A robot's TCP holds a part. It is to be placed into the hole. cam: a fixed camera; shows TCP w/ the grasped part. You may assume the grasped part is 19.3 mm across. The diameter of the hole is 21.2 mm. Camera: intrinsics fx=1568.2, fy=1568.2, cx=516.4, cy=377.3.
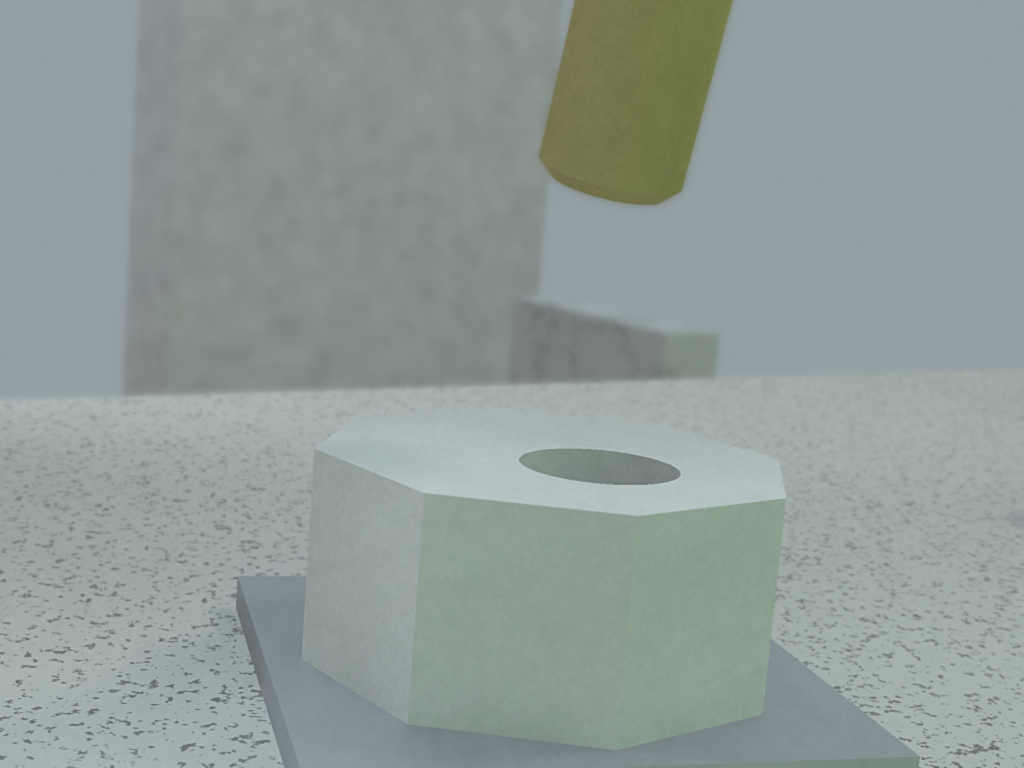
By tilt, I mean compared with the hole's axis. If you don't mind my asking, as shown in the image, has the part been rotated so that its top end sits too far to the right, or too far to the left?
Its top end sits 9° too far to the right.

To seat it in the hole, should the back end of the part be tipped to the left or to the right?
left

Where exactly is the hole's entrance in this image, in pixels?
(599, 465)

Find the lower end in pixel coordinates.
(607, 186)

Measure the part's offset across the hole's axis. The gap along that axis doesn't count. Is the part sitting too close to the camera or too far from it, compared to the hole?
Too far

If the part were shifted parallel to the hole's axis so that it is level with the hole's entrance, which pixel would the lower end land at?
(583, 455)

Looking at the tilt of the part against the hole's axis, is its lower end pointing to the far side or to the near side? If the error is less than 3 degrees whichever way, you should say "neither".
Far side

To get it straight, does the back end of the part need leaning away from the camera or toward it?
Away from the camera

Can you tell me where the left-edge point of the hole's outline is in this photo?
(519, 458)

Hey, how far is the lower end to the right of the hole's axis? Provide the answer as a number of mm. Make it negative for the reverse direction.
-2.3

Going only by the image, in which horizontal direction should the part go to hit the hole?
Rightward
